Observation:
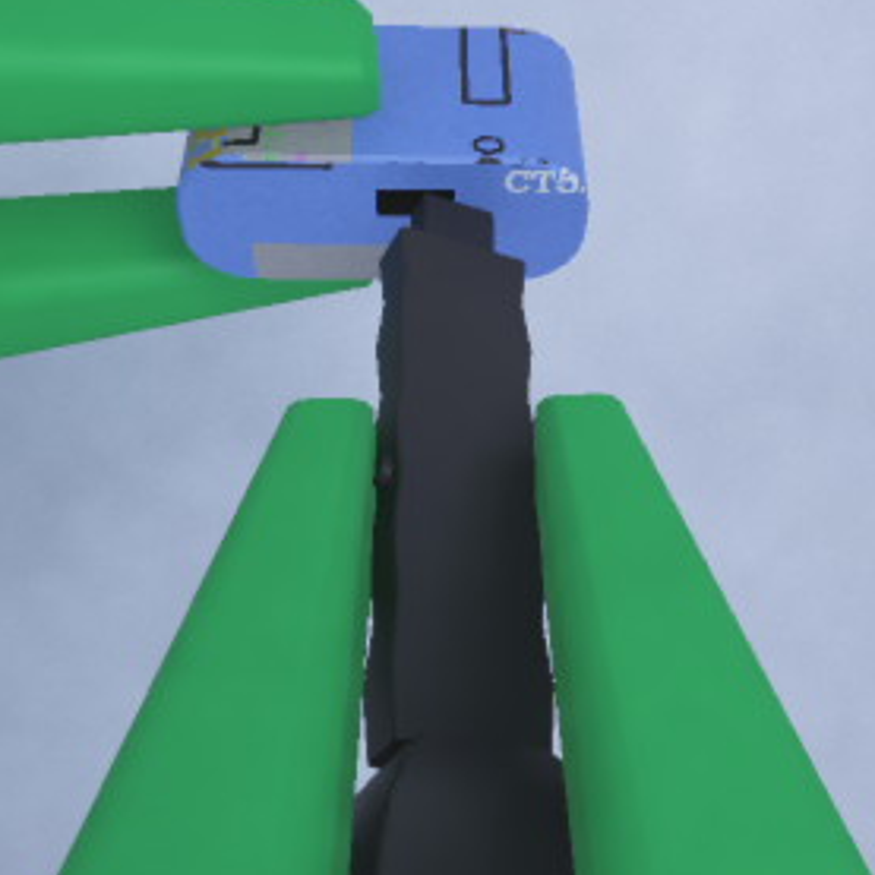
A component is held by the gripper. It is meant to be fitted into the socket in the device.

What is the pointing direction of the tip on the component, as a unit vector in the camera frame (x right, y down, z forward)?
[-0.02, -0.71, 0.70]
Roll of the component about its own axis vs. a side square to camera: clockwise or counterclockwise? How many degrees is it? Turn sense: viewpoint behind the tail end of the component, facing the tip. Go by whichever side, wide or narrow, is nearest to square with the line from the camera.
Clockwise, 24.7 degrees
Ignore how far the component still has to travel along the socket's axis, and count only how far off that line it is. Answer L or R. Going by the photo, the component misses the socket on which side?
R
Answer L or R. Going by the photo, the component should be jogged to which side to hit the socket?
L
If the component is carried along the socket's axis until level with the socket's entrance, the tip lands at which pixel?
(451, 212)
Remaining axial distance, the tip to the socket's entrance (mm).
0.2 mm
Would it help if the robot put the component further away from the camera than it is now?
No
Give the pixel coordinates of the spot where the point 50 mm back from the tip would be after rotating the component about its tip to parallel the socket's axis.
(459, 752)
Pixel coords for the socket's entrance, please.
(415, 202)
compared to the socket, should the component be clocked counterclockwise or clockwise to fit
counterclockwise
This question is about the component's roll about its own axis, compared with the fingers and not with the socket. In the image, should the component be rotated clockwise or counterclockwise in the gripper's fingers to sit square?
counterclockwise
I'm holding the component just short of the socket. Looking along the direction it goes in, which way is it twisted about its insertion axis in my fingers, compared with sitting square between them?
Clockwise
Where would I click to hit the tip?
(451, 213)
